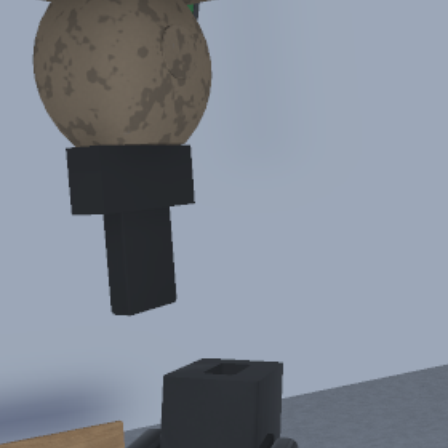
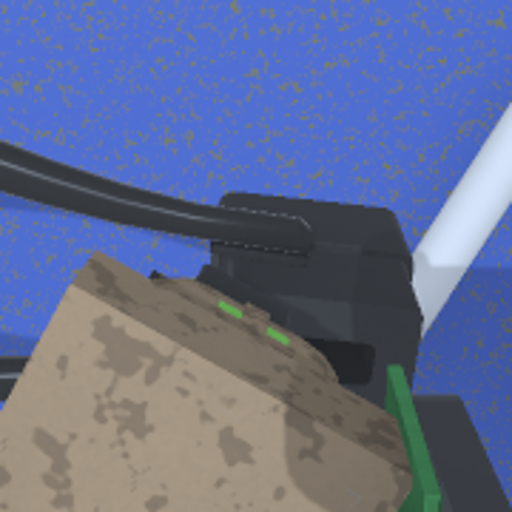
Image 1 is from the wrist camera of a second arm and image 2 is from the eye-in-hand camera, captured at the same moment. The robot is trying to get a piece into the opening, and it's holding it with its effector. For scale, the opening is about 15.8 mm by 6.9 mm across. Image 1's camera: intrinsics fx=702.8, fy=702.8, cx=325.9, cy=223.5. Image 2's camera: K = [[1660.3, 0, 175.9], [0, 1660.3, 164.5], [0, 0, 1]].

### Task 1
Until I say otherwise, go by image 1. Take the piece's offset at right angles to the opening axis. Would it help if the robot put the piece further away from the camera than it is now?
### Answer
Yes
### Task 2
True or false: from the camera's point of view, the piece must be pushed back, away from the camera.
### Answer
True
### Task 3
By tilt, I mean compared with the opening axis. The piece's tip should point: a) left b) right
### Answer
a
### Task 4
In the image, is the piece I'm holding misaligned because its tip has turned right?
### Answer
Yes
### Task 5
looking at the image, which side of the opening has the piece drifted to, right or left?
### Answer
left
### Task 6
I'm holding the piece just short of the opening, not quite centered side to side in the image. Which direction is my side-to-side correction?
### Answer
Rightward.
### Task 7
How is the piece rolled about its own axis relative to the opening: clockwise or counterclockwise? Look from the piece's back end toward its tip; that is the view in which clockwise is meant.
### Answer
Clockwise
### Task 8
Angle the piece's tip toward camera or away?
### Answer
toward
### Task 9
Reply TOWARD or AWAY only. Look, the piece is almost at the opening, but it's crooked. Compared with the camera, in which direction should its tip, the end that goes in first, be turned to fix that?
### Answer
TOWARD
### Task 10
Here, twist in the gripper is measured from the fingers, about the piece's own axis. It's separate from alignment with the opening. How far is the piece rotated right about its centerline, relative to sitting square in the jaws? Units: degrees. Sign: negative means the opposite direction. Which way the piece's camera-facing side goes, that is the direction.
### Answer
-28
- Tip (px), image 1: (145, 308)
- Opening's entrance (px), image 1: (228, 368)
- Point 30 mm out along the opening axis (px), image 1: (234, 229)
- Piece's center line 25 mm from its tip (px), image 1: (135, 181)
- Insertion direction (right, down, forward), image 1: [-0.04, 1.00, -0.06]
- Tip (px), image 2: (240, 300)
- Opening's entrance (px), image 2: (321, 360)
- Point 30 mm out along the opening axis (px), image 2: (340, 454)
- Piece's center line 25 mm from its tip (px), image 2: (219, 358)
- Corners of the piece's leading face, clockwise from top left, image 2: (207, 262), (290, 309), (273, 337), (191, 291)
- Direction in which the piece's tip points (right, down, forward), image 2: [0.14, -0.21, 0.97]
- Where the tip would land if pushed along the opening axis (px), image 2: (237, 265)
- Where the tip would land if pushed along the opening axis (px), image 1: (141, 375)
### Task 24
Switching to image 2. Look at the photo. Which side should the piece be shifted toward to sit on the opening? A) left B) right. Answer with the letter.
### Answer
B
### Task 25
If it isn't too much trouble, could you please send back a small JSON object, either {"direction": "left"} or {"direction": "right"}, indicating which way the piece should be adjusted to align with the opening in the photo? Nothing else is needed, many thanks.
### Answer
{"direction": "right"}
